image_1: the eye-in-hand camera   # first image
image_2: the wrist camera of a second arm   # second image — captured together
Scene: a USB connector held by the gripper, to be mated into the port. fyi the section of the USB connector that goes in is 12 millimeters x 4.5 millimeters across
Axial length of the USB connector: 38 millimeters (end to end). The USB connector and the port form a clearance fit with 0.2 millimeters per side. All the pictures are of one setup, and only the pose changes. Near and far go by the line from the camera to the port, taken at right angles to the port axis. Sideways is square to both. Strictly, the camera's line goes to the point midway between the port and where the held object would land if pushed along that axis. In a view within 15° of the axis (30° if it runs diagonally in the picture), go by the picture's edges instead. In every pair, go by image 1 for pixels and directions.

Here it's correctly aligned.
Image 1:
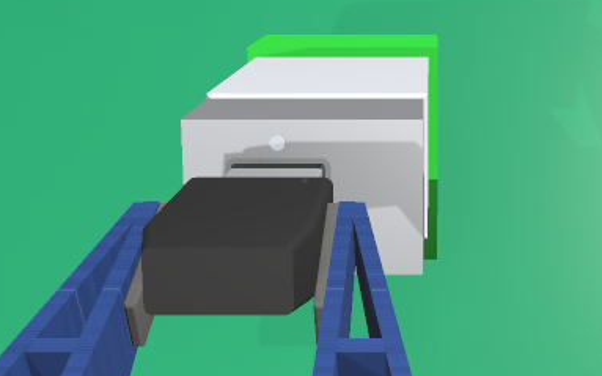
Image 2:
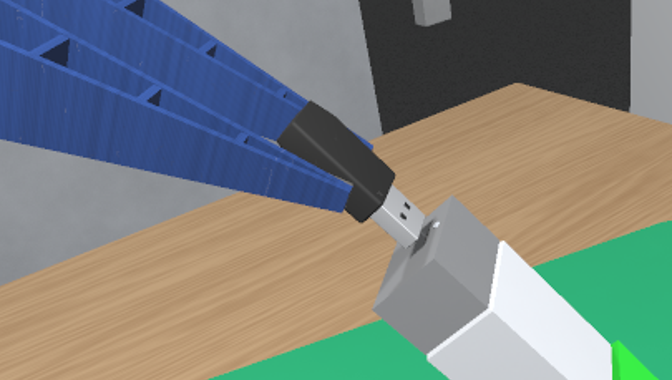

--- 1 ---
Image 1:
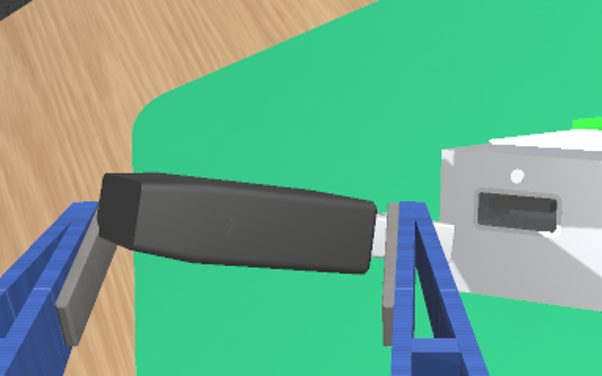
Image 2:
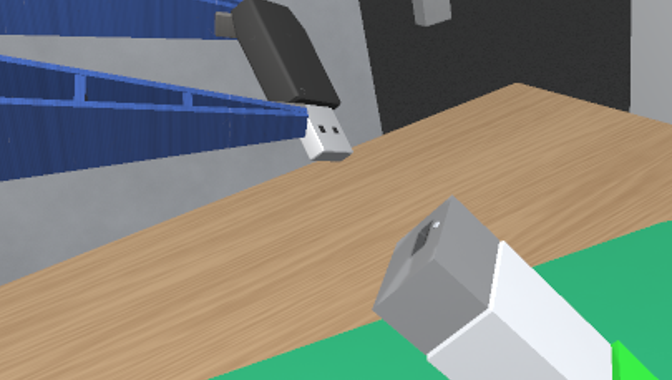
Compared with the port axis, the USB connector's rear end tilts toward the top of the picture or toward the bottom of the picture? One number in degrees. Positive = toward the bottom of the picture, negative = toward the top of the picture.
-18
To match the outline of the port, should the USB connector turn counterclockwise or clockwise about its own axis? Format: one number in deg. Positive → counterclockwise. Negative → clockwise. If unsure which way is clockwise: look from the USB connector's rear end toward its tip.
0
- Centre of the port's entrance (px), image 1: (516,212)

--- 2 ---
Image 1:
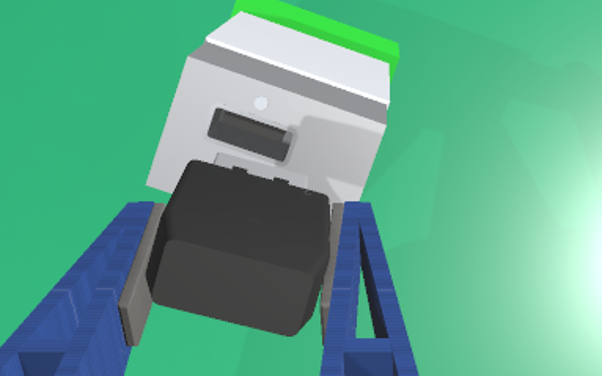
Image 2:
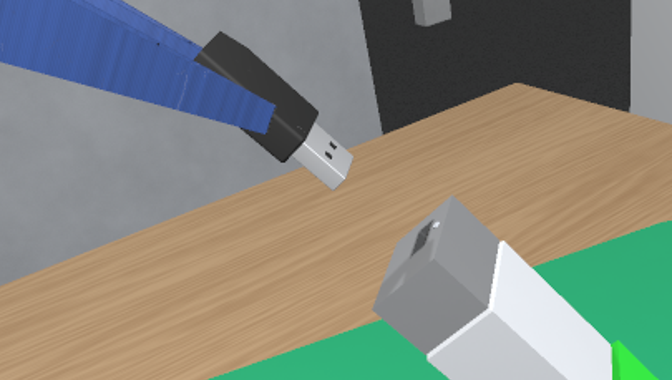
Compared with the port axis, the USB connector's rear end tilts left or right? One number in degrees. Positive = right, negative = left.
3
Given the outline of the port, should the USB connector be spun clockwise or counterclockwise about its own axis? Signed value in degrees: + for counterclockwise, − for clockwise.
-3
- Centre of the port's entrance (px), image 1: (250,134)

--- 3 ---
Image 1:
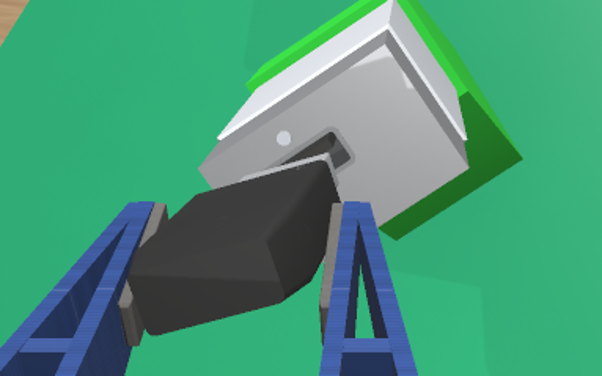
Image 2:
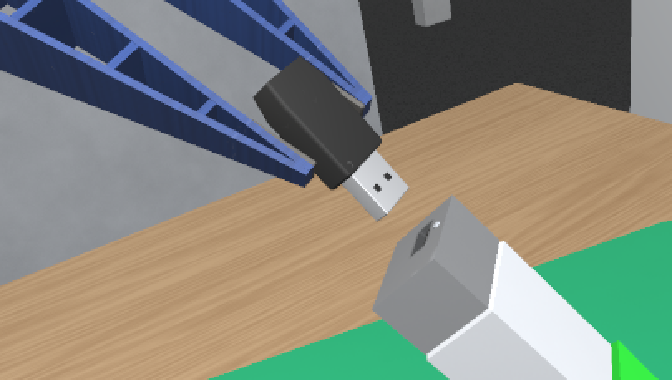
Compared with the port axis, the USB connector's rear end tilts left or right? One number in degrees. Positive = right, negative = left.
-5
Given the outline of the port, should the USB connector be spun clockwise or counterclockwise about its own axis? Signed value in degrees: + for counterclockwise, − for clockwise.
17
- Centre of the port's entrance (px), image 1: (305,168)
